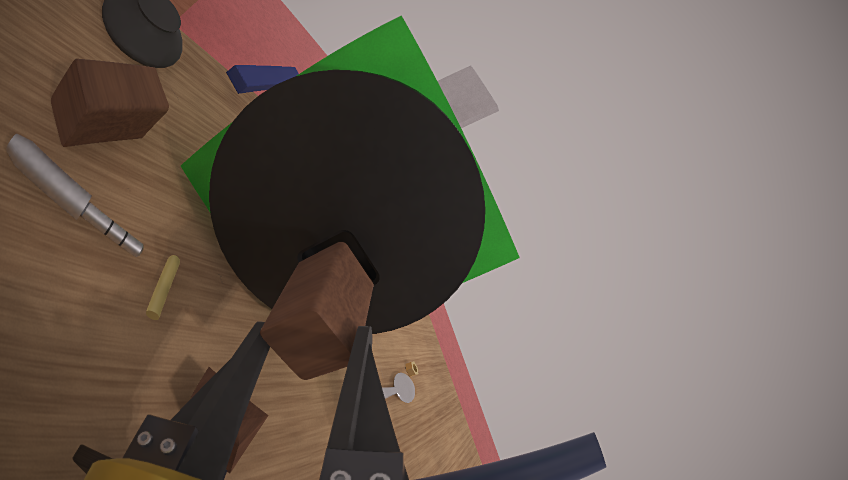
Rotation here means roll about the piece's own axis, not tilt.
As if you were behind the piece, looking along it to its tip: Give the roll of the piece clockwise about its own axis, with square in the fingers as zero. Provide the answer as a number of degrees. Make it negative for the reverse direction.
-27

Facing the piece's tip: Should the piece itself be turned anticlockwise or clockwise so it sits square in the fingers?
Anticlockwise

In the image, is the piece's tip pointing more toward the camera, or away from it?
Away

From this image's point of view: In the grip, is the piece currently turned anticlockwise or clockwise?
Anticlockwise
